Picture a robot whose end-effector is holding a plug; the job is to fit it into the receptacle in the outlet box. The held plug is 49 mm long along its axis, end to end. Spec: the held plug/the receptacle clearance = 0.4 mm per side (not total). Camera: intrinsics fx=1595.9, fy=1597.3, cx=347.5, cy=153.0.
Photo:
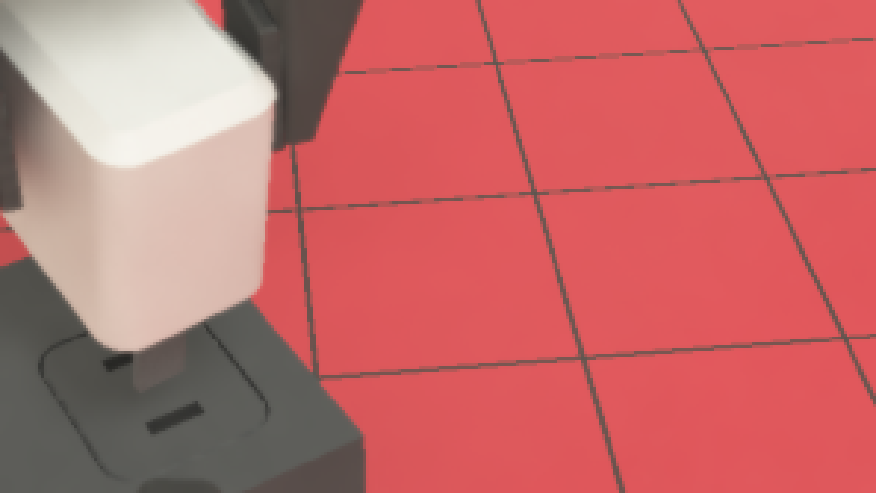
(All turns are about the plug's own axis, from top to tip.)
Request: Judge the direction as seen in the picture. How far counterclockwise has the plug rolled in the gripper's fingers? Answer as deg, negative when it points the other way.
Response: 17

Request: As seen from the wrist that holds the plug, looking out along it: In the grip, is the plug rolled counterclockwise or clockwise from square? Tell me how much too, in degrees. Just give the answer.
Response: counterclockwise, 17°

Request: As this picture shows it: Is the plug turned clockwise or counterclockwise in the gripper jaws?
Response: counterclockwise

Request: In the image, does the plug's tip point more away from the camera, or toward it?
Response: away
